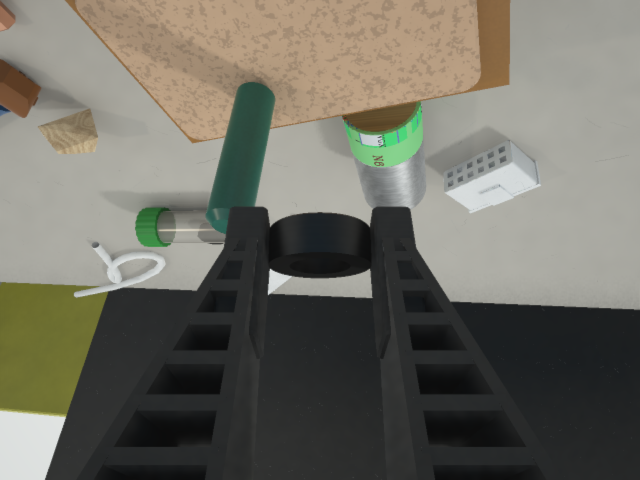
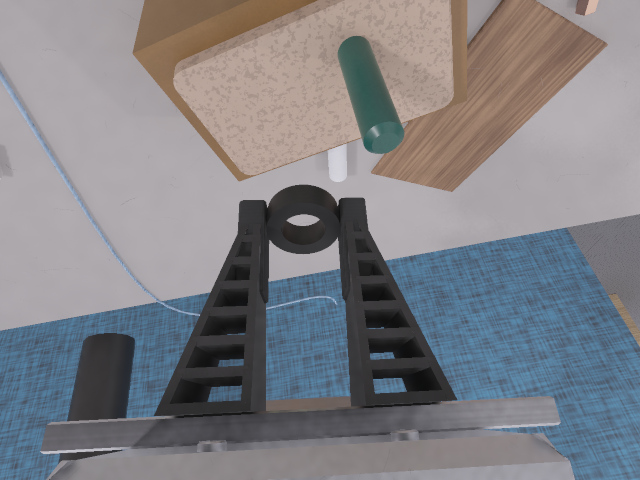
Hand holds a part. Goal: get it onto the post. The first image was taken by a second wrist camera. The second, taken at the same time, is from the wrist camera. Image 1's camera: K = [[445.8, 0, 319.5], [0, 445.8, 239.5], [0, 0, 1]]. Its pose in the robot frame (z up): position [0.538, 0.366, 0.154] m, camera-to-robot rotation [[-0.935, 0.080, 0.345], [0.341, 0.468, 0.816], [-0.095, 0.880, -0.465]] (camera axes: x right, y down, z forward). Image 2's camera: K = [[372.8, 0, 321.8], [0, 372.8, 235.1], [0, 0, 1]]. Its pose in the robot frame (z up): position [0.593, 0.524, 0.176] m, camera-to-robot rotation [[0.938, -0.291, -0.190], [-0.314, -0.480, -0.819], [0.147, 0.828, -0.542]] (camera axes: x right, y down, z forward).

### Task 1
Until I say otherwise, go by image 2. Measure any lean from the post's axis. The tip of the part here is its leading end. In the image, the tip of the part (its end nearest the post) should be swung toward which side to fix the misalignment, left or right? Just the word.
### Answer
left
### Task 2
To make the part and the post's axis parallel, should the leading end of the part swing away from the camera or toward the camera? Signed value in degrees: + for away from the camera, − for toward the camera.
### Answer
-10.7
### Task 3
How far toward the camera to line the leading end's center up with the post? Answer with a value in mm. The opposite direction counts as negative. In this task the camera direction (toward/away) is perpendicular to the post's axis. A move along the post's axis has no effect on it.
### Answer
10.7
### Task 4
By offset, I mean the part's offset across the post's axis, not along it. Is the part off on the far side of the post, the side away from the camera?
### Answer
Yes
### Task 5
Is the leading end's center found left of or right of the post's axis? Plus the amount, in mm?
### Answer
Left, 27.0 mm
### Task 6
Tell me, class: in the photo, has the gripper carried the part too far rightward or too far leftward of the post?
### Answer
It has carried it too far leftward.
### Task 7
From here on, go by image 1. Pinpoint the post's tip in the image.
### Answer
(227, 227)
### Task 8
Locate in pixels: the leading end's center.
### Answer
(319, 230)
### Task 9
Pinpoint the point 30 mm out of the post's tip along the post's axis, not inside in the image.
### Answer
(200, 346)
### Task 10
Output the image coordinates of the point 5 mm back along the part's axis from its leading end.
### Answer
(319, 253)
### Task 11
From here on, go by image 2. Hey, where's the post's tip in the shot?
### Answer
(385, 143)
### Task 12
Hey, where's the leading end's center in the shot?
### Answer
(303, 211)
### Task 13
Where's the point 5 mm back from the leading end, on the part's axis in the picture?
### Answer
(303, 223)
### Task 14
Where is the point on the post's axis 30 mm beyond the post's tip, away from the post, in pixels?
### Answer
(416, 233)
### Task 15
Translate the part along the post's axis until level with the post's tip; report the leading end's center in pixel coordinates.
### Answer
(299, 191)
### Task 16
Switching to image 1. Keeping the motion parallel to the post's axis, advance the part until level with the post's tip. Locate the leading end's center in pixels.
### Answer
(323, 198)
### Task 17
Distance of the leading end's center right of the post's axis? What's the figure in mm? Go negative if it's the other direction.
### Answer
20.6
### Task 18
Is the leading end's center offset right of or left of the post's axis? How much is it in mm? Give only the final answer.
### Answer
Right, 20.6 mm
